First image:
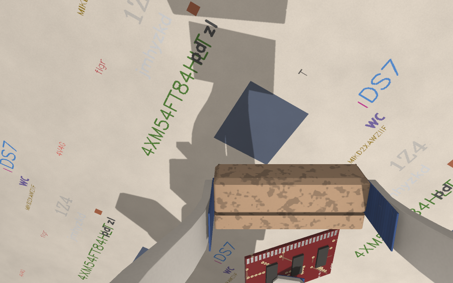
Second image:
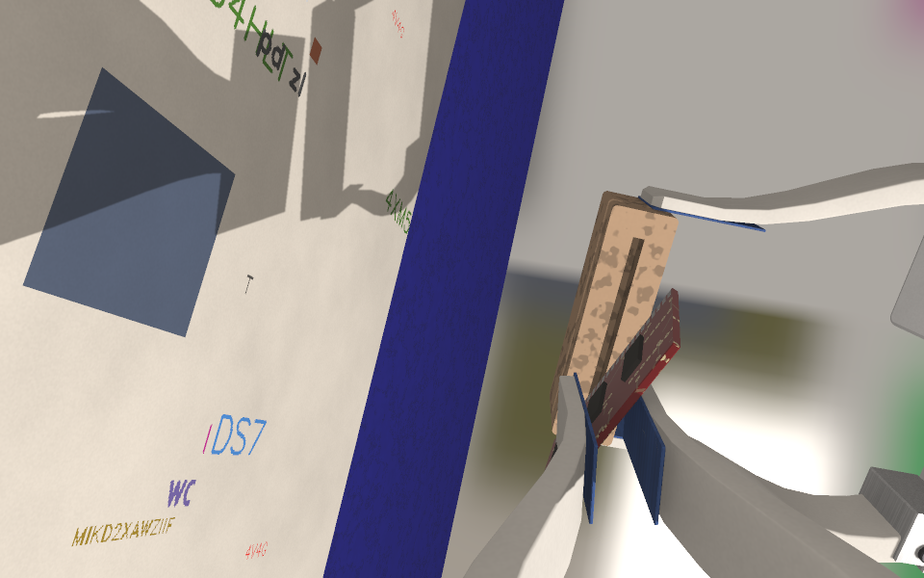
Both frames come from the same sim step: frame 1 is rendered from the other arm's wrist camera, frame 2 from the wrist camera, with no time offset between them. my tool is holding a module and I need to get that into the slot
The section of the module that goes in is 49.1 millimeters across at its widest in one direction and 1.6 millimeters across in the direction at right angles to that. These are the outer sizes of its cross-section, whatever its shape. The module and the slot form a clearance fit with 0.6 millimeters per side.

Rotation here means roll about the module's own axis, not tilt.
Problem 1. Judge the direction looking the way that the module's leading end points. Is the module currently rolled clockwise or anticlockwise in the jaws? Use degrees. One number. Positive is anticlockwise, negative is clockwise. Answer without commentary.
-31

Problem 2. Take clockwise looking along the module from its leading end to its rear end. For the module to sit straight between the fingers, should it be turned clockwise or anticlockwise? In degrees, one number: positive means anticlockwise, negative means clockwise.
-31
